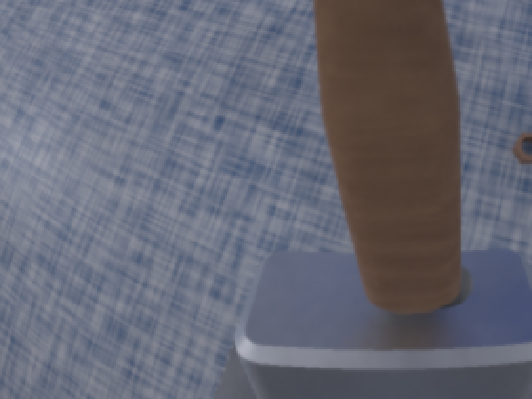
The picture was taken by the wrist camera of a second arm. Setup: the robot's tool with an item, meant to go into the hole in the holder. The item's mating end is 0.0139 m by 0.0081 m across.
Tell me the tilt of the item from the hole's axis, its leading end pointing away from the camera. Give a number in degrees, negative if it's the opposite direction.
10

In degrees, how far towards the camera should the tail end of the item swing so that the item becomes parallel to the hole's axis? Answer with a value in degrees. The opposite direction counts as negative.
-10

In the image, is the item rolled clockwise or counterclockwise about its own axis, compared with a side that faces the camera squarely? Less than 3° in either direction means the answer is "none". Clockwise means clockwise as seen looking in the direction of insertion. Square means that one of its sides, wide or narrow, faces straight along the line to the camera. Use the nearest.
clockwise

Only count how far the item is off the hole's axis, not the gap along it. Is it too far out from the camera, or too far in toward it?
Too far in toward the camera, 5.6 mm.

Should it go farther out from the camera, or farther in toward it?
Farther out from the camera, 5.6 mm.

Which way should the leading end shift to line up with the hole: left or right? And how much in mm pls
right, 0.7 mm

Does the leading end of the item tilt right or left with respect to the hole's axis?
right
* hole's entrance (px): (419, 283)
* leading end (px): (414, 299)
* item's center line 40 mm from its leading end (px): (385, 69)
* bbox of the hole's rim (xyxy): [365, 258, 473, 310]
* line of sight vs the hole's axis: 44°
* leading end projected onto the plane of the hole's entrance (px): (414, 308)
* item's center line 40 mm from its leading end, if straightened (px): (419, 40)
